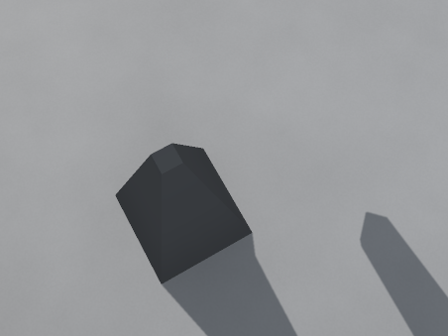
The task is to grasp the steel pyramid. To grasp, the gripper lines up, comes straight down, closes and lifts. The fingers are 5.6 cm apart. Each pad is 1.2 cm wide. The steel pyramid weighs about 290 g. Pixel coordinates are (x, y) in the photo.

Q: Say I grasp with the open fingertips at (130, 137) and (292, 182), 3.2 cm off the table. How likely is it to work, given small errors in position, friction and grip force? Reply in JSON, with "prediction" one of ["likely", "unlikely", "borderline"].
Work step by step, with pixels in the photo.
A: Way in: clear.
The fingers overlap it by 2.6 cm from their tips.
They meet a corner or a slope.
That's too steep for friction to hold.
Answer: {"prediction": "unlikely"}
